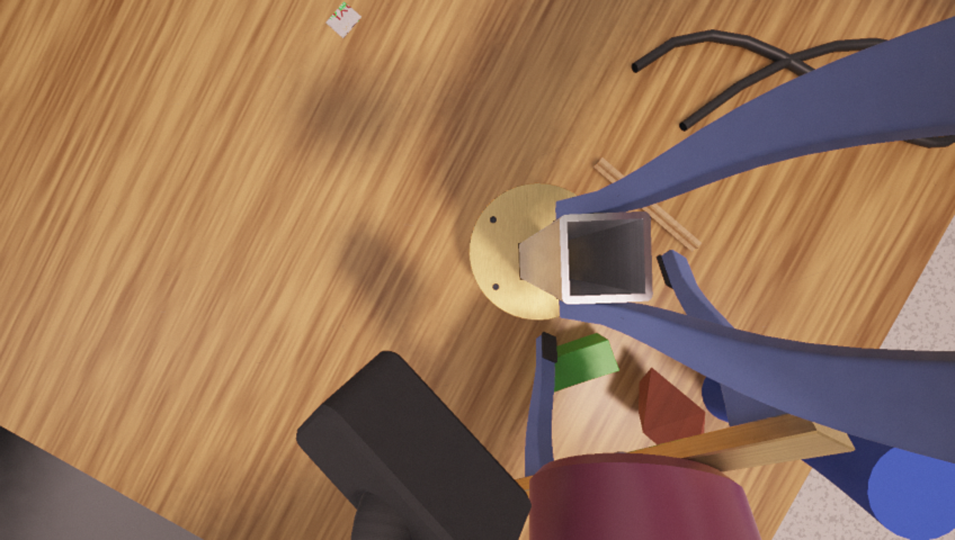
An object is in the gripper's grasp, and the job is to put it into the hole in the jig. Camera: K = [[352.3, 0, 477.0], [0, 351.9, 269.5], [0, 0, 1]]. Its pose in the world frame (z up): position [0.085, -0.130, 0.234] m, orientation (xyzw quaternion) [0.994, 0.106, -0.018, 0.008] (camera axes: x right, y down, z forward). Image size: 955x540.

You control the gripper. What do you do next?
It's lined up and straight, so slide it straight in.
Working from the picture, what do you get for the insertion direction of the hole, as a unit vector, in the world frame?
[0.00, 0.00, -1.00]
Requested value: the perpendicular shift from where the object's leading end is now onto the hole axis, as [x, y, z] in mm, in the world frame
[0.1, 0.0, 0.0]
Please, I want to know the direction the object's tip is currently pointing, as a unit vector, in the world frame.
[0.00, 0.01, -1.00]
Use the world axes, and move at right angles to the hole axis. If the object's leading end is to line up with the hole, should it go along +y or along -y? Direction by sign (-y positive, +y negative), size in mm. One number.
0
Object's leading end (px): (538, 260)
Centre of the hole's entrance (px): (537, 260)
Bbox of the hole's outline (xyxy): [518, 241, 557, 280]
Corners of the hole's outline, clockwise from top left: (518, 242), (555, 241), (557, 278), (519, 280)
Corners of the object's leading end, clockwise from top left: (519, 243), (556, 241), (557, 278), (520, 279)
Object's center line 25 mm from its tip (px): (545, 260)
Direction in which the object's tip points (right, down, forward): [0.04, -0.02, 1.00]
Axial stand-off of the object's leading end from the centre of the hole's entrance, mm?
Hard to tell from nearly end-on: about 0 to 20 mm. A side view would help.
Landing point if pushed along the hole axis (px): (537, 260)
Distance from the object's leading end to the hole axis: 0 mm
